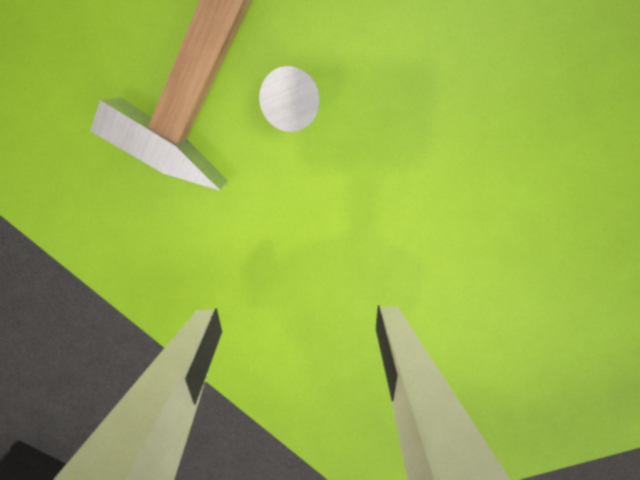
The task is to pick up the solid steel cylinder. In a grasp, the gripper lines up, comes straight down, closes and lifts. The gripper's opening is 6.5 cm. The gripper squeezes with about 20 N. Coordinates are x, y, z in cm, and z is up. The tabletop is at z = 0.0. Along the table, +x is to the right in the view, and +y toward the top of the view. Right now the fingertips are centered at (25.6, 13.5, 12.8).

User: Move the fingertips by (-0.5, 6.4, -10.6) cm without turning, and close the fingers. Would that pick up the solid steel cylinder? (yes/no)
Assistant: yes

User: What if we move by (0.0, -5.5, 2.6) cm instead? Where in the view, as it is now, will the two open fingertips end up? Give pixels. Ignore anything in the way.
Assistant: (223, 459) and (374, 456)

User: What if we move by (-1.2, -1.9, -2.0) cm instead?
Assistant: (213, 319) and (342, 317)

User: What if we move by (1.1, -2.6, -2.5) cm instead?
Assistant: (262, 323) and (385, 320)

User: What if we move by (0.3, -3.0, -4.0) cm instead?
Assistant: (253, 309) and (365, 307)
